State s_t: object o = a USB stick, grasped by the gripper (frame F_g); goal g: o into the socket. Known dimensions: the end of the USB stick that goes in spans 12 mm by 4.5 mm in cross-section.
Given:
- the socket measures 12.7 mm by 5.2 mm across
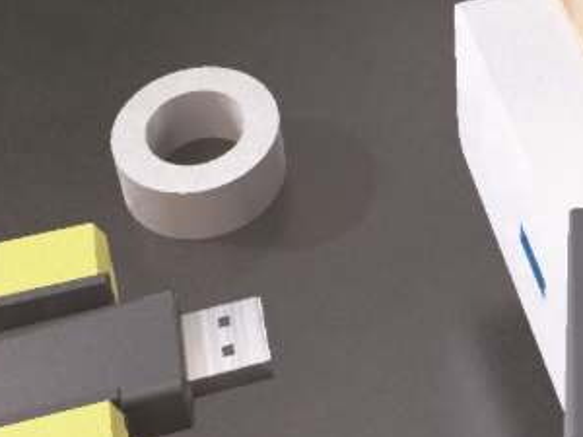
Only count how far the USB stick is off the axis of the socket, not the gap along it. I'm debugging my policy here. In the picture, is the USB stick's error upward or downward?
Downward

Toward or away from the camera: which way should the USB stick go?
Away from the camera

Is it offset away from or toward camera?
Toward

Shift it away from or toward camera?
Away
